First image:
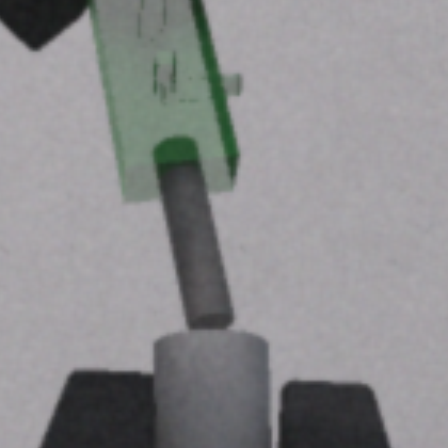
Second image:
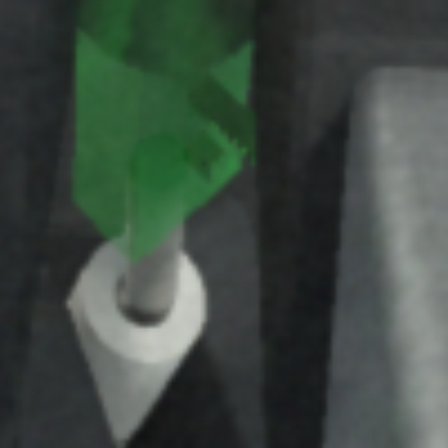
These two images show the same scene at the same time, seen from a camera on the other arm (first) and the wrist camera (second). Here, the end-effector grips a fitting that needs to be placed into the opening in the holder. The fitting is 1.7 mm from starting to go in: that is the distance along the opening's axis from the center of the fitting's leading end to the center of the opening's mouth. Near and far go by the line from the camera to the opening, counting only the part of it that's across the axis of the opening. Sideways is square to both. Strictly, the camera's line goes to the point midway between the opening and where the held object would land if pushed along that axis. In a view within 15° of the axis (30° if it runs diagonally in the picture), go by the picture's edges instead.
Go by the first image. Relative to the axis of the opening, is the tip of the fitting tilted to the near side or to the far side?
Near side
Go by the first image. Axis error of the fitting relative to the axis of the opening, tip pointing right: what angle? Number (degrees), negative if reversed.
10
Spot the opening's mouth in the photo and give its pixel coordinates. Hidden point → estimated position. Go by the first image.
(210, 345)
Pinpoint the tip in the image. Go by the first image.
(211, 324)
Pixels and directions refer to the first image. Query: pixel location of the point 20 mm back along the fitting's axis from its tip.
(166, 111)
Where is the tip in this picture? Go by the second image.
(151, 286)
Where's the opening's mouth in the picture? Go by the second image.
(144, 296)
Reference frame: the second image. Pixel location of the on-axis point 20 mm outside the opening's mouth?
(228, 154)
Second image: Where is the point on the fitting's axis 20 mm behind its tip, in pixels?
(160, 129)
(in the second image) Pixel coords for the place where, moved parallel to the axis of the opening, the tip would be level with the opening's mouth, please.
(144, 296)
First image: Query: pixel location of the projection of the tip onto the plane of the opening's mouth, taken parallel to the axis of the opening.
(211, 345)
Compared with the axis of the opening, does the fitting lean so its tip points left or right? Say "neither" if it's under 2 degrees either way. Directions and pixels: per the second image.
Right
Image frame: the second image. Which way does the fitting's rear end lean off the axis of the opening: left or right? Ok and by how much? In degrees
12 degrees left
